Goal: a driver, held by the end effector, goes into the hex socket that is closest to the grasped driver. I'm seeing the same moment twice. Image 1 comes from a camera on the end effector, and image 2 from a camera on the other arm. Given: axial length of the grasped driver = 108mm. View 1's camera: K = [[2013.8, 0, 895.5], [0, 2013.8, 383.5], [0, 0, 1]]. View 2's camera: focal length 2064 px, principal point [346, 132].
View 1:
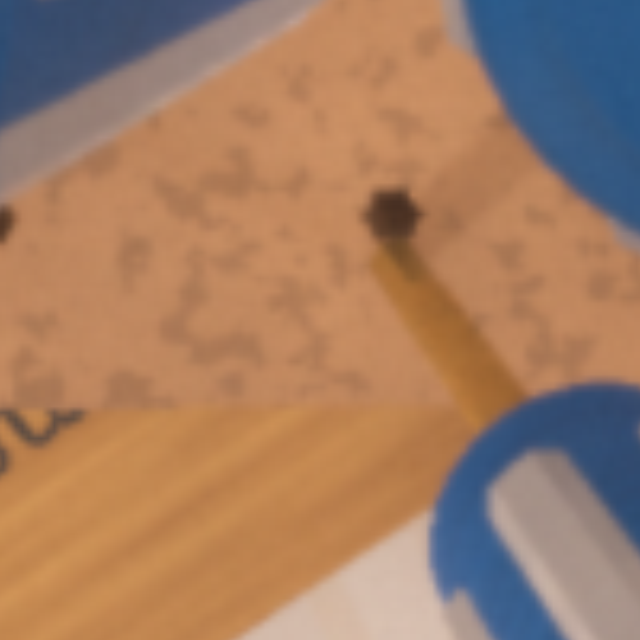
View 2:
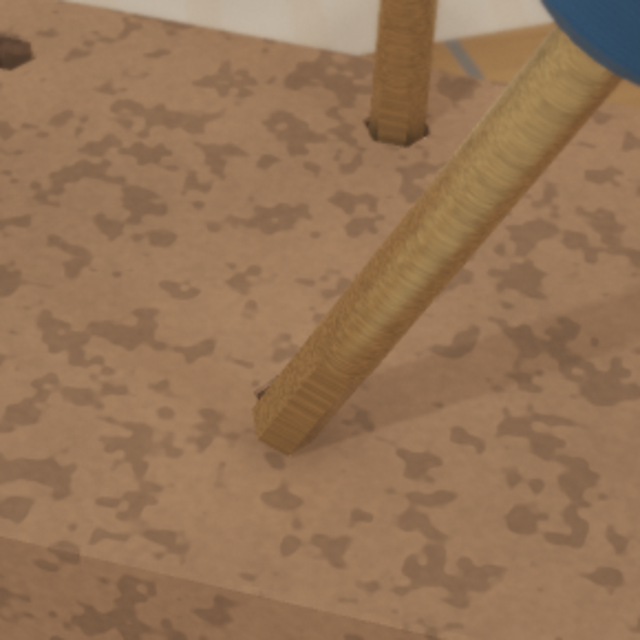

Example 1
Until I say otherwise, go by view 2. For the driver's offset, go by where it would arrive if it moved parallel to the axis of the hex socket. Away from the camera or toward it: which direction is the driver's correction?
Away from the camera.
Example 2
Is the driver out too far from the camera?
No
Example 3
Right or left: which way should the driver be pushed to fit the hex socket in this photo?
It should be pushed to the right.
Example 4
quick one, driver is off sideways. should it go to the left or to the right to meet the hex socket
to the right
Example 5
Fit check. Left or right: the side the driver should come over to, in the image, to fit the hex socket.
Right
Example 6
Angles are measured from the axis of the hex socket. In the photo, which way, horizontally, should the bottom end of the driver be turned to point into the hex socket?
Right
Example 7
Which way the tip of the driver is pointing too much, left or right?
It points too much to the left.
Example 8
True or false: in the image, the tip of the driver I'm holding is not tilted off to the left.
False
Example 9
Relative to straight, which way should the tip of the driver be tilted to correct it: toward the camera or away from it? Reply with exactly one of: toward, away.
toward
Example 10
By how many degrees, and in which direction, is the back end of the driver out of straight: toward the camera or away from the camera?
12°, toward the camera
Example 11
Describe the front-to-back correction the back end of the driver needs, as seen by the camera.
Leaning away from the camera
